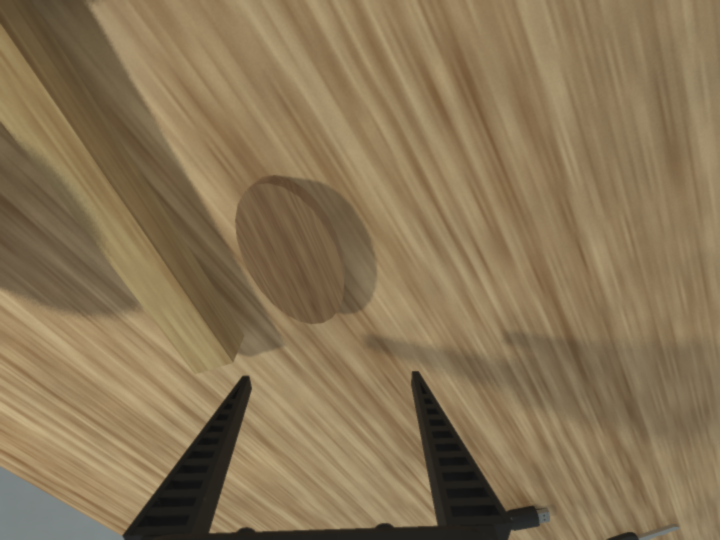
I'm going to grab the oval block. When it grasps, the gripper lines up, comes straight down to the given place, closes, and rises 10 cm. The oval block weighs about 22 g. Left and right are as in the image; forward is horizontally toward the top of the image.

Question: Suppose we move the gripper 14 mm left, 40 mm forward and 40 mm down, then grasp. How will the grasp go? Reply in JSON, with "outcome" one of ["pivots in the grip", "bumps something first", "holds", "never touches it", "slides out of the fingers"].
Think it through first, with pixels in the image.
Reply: Open fingertips: [229, 257] and [375, 254]
Their height above the table: 8 mm
Way in: clear.
The fingers overlap it by 7 mm from their tips.
Width at the pads: 44 mm
Once gripped, the pads press on it about 5° from head-on.
Weight: about 22 g
Center of mass: [294, 254], 1 mm horizontally from the middle of where it's gripped
The pads can hold that.
Answer: {"outcome": "holds"}

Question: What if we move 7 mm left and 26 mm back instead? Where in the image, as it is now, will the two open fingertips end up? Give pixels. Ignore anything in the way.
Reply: [242, 424] and [391, 420]

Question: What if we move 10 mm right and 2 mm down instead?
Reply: [274, 377] and [432, 373]

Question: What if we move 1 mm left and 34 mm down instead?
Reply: [265, 332] and [400, 329]

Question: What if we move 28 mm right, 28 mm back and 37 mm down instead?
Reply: [325, 369] and [448, 366]
